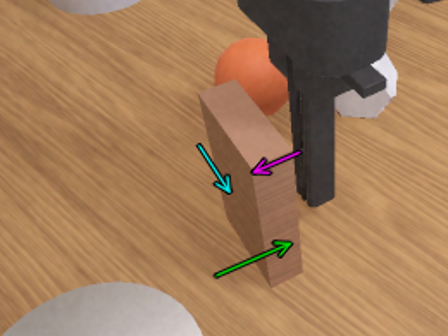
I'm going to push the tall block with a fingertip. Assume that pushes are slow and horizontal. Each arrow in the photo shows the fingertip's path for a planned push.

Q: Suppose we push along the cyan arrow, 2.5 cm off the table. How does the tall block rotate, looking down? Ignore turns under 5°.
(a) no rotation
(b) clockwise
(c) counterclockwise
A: a
